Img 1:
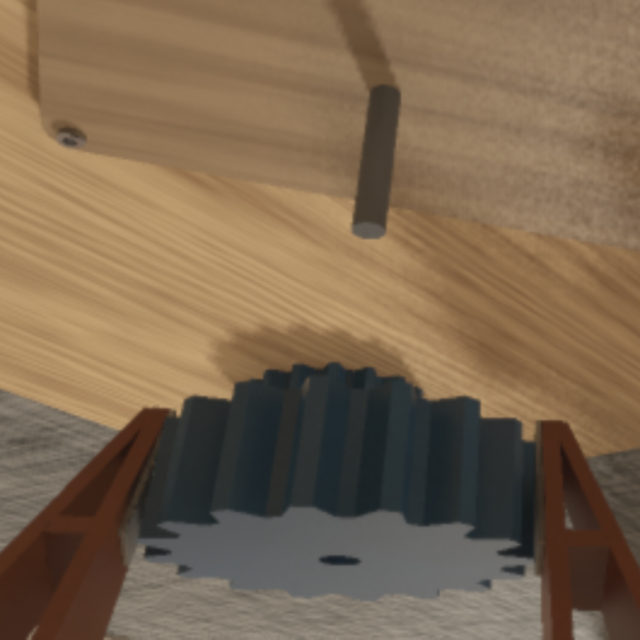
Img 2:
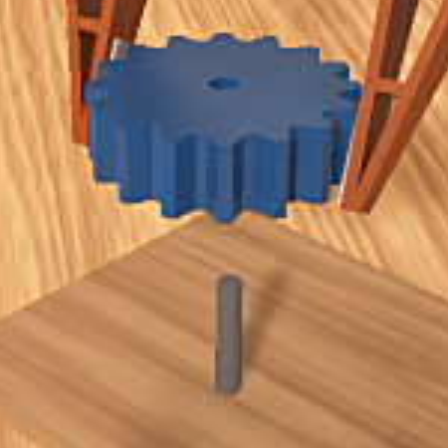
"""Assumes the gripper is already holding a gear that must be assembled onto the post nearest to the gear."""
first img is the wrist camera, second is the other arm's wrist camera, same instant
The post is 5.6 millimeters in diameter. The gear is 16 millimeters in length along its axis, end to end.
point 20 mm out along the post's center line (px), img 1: [353, 350]
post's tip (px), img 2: [229, 281]
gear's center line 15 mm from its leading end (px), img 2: [224, 87]
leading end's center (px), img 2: [223, 156]
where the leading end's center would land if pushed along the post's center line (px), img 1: [376, 246]
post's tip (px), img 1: [368, 231]
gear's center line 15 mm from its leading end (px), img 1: [340, 554]
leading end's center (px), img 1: [353, 443]
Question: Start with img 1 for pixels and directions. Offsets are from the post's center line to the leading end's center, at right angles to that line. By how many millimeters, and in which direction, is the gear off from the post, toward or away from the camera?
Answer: 5.2 mm away from the camera
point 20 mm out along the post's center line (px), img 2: [230, 197]
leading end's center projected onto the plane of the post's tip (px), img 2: [222, 295]
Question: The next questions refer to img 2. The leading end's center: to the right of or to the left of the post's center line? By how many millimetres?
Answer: left, 1.5 mm
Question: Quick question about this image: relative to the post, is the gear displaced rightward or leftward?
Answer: It's displaced leftward.
